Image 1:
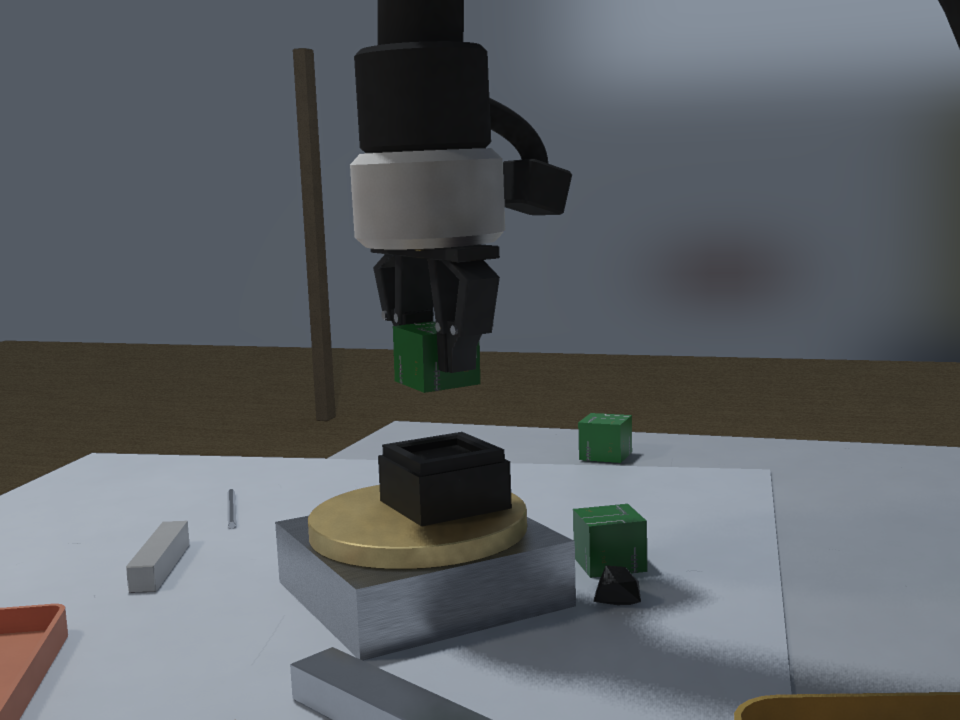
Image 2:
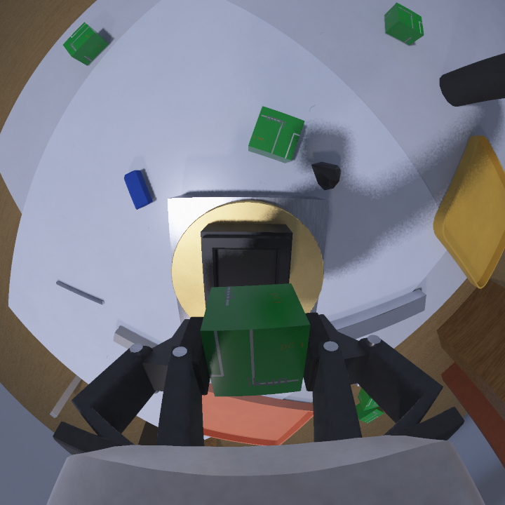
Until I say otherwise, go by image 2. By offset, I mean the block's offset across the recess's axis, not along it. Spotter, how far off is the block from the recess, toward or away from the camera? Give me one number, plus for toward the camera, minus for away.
-2.9 mm
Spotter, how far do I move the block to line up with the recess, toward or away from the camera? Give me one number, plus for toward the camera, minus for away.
+2.9 mm
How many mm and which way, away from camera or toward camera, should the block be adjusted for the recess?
2.9 mm toward the camera.
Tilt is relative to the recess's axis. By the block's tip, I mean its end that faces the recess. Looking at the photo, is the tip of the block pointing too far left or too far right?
It's pointing too far left.
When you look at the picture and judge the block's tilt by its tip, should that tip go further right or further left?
The tip should go further right.
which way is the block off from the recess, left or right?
right
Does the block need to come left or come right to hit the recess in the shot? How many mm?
Left, 3.3 mm
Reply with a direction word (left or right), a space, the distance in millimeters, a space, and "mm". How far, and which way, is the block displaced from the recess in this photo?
right 3.3 mm
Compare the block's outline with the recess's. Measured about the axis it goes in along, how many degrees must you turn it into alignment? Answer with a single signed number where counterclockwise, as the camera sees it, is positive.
-3 degrees
